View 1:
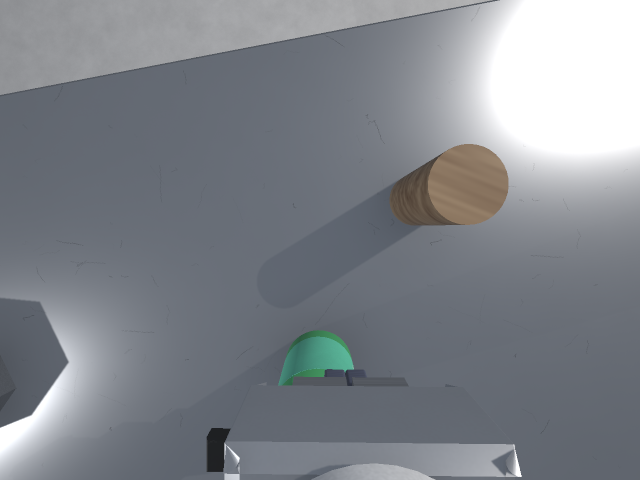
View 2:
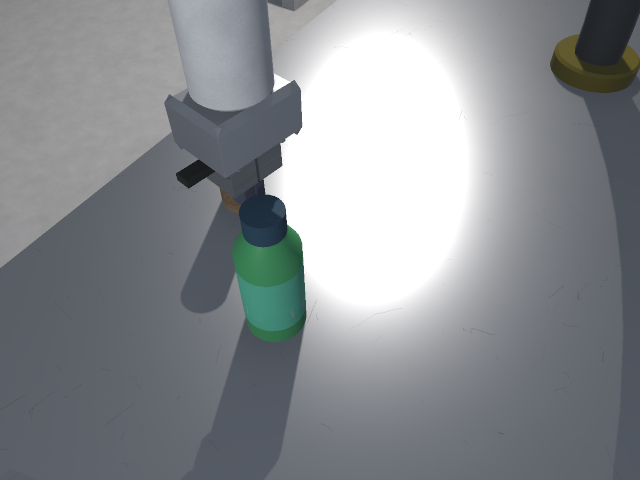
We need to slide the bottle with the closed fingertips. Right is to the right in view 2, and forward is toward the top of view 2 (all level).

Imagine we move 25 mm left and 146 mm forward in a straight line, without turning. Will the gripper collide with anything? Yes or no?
No
